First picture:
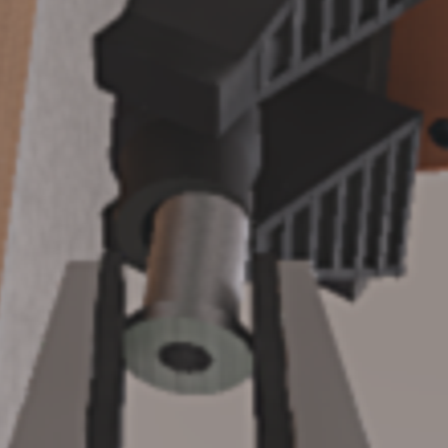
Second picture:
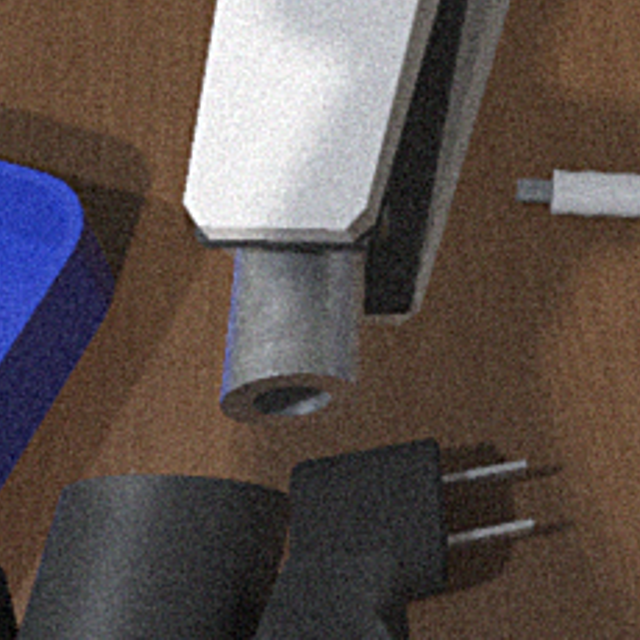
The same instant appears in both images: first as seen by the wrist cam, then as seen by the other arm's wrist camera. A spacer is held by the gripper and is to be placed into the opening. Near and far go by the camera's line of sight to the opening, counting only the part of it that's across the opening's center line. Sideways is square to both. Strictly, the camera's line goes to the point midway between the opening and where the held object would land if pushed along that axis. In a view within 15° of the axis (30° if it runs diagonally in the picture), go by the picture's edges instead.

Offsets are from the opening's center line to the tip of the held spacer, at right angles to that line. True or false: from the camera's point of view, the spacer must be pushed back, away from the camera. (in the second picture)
True

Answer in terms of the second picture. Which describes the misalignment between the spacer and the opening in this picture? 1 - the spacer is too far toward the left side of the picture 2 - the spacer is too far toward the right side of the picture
2

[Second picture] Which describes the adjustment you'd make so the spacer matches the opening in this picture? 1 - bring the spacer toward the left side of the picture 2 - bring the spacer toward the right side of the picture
1

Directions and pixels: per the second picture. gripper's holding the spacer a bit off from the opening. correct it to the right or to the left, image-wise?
to the left

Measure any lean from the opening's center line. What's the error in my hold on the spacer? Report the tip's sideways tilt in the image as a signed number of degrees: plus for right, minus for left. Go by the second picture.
6.8°

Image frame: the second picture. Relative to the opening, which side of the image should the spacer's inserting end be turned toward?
Left

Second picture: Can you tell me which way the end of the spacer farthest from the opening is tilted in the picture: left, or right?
Left

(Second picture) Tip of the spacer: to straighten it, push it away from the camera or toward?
Away

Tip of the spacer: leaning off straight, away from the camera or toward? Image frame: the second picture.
Toward

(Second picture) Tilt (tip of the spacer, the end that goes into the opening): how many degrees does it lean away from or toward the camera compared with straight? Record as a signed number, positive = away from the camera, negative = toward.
-9.2°
